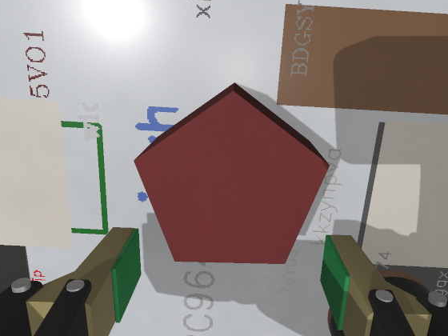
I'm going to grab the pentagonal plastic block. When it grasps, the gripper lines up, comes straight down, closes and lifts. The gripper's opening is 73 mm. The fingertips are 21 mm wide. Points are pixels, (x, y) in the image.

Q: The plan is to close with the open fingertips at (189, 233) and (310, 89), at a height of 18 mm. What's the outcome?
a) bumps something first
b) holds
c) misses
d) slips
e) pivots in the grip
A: a
